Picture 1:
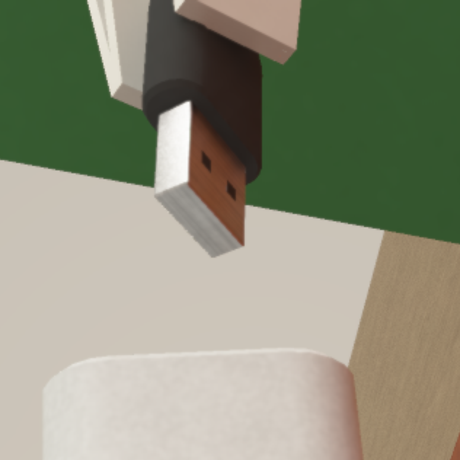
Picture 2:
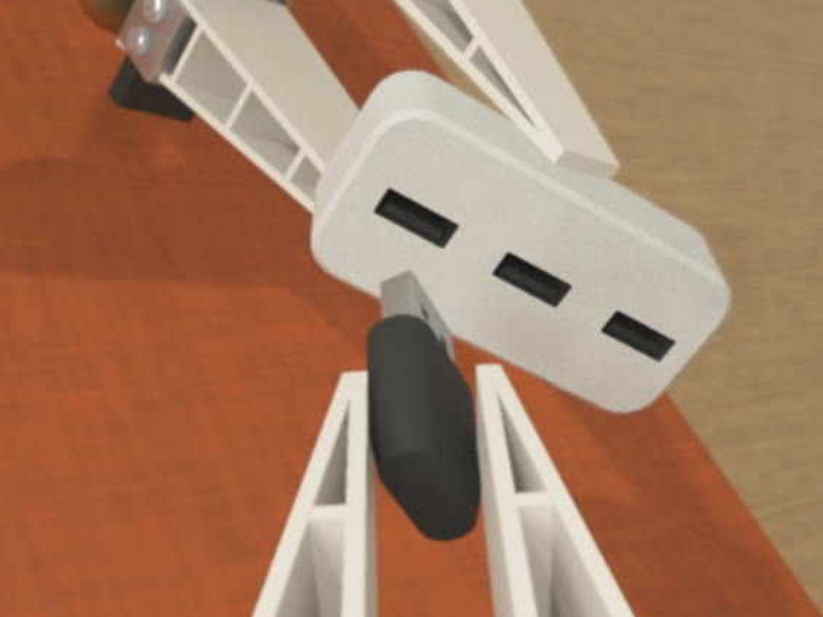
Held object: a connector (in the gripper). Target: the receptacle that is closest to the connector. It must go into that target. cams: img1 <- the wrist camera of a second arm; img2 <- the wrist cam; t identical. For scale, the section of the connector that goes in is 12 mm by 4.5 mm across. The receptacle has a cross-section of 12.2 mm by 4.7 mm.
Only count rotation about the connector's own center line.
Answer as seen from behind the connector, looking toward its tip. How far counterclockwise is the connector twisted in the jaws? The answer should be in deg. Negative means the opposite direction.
25
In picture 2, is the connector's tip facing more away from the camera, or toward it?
away
